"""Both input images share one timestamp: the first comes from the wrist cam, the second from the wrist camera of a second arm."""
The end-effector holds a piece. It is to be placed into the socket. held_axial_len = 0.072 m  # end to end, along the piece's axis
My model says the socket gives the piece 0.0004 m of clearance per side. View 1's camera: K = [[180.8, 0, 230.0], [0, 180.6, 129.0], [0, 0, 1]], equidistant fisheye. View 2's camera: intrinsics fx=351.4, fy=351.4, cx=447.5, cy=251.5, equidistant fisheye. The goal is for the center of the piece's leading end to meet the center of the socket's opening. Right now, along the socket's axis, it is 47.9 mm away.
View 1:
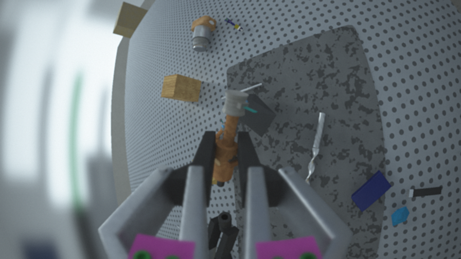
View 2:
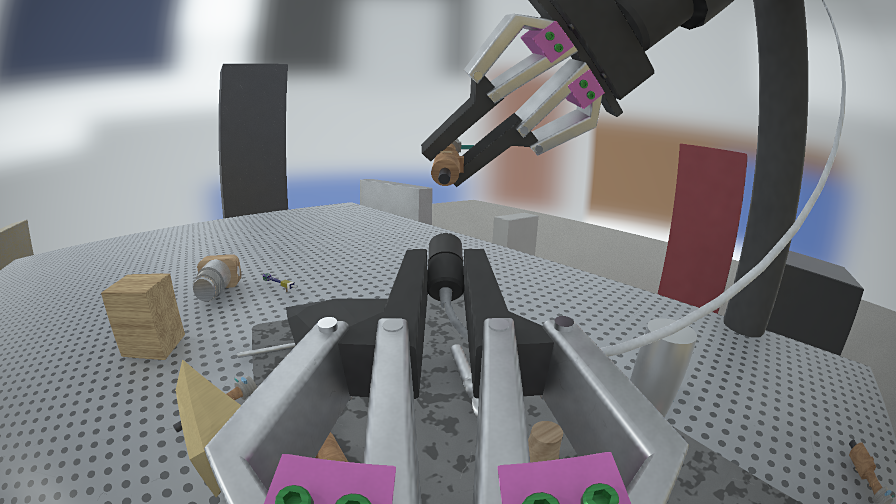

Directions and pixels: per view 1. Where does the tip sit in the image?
(220, 184)
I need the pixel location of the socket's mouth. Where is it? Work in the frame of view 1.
(224, 216)
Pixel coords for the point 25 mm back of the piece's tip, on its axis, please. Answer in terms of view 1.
(225, 158)
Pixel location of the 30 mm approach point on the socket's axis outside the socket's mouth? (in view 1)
(223, 198)
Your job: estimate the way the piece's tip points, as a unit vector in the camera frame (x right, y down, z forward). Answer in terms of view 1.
[-0.16, 0.90, 0.41]
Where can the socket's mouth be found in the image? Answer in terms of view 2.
(445, 245)
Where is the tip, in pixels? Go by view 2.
(444, 179)
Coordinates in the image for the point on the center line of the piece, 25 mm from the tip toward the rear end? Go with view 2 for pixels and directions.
(446, 164)
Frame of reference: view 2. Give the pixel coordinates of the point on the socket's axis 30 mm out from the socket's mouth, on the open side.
(445, 201)
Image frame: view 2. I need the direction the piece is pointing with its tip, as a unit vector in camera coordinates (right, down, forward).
[-0.04, 0.52, -0.85]
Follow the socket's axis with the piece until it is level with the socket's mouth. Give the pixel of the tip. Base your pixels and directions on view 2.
(444, 242)
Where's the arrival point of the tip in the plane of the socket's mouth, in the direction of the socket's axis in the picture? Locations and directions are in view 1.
(223, 217)
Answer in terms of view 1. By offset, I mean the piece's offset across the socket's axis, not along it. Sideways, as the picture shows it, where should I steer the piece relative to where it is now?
Further right
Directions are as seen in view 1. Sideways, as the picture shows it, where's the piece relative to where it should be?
Too far left
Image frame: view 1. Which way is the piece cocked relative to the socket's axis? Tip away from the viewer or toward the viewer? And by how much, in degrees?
4.5 deg toward
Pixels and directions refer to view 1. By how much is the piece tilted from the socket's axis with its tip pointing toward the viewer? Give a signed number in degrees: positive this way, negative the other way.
4.5
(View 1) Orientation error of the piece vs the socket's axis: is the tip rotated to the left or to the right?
Left
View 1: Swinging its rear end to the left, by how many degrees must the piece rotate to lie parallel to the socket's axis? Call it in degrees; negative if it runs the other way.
10.7
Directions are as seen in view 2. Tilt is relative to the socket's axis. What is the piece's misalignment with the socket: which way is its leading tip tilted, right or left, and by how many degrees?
Left, 2.9 degrees
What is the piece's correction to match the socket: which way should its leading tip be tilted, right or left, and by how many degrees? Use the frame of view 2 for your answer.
Right, 2.9 degrees
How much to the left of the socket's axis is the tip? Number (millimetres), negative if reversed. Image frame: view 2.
1
